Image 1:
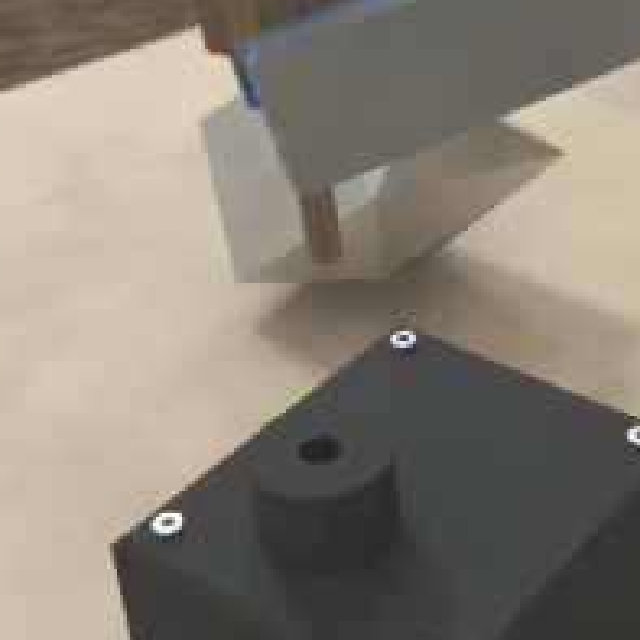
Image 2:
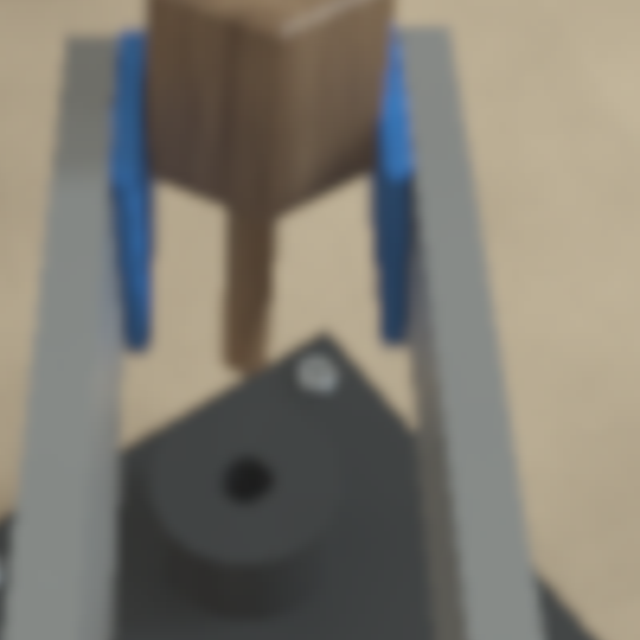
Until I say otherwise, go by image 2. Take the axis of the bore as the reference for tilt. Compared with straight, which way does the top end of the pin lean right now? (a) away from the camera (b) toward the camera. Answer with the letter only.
a

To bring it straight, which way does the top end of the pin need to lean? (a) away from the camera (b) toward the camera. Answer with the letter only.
b

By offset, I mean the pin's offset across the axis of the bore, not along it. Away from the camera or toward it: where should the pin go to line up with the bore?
Away from it

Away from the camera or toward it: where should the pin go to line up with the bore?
Away from it

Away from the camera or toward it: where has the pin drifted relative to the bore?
Toward it

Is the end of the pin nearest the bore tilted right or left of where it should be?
left

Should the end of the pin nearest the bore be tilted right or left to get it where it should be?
right

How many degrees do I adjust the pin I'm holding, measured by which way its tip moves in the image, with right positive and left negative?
3°
